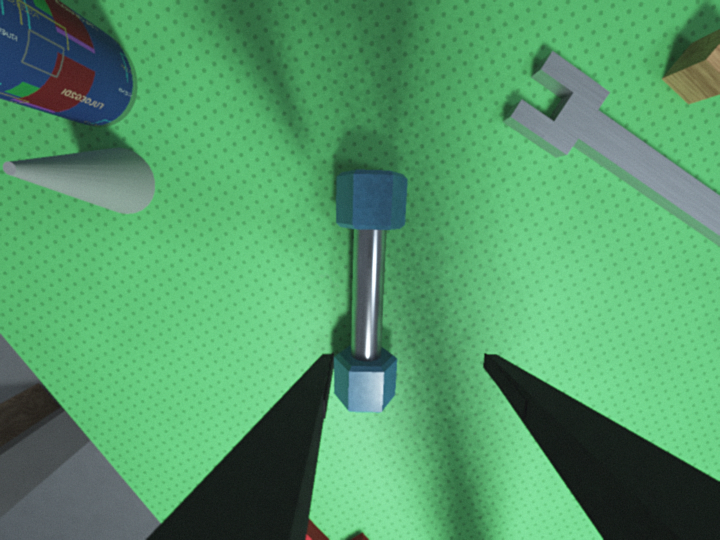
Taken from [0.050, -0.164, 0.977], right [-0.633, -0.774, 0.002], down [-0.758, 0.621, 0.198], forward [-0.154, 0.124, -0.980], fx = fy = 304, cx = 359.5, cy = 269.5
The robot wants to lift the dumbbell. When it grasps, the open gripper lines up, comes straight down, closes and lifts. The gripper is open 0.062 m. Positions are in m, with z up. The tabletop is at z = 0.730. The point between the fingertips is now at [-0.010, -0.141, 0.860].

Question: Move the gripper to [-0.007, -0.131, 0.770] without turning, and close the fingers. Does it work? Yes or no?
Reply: No

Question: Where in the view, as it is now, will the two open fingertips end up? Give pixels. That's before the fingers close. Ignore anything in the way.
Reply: [331, 302] and [418, 302]

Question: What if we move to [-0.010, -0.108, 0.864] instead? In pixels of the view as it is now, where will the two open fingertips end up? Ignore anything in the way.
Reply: [273, 410] and [422, 410]

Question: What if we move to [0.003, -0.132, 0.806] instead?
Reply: [315, 307] and [421, 307]

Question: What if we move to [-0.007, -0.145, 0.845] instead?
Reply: [338, 332] and [473, 333]

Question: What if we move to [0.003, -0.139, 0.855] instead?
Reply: [311, 332] and [456, 333]

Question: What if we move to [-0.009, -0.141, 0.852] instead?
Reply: [333, 348] and [474, 349]

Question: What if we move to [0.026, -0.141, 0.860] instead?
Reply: [275, 295] and [431, 295]

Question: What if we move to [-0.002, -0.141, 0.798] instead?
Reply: [333, 300] and [434, 300]

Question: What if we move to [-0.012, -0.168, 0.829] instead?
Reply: [382, 299] and [504, 300]
